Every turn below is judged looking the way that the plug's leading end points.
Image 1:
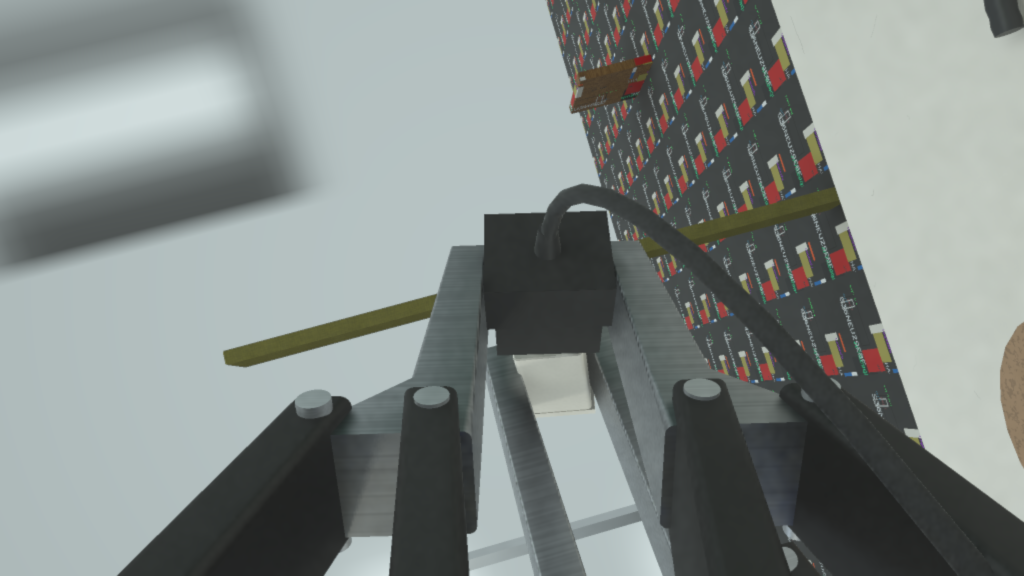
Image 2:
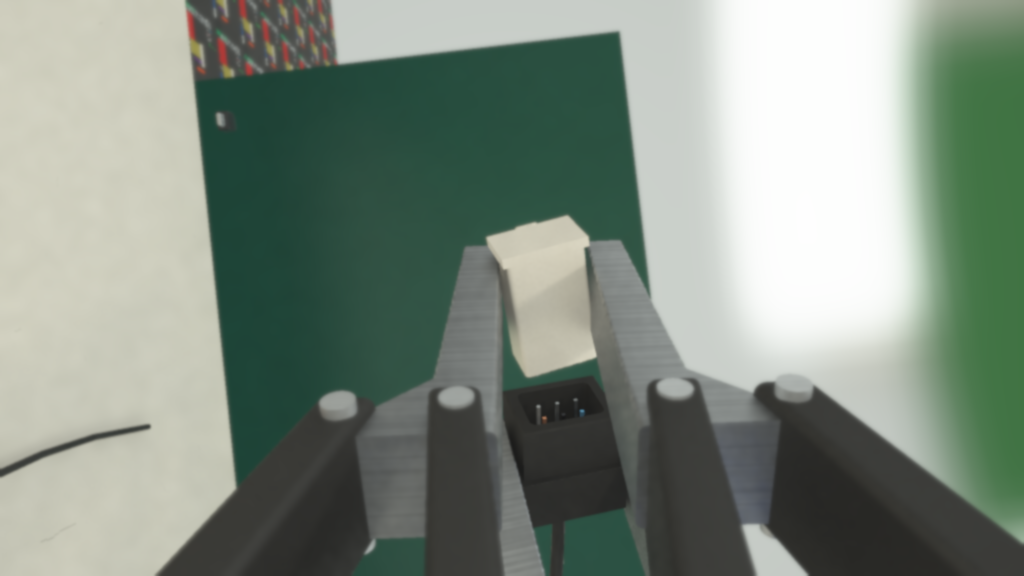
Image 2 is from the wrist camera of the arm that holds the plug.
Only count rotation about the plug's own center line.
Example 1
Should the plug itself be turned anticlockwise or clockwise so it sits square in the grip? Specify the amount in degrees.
clockwise, 15.7°
